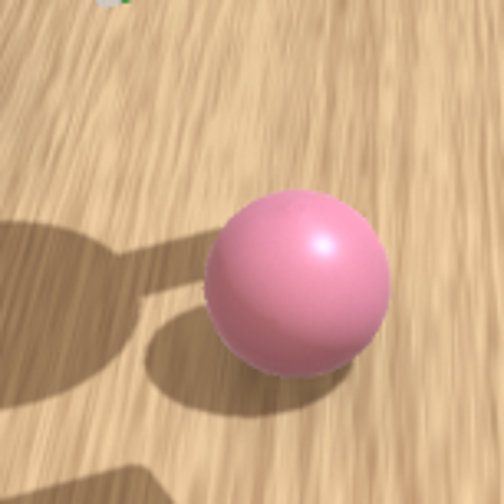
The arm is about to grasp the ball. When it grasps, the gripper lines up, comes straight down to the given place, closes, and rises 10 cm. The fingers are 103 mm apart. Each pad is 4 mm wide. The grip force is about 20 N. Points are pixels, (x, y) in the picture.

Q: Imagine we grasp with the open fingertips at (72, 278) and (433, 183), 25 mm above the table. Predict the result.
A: A finger catches its edge, and pushes it aside.
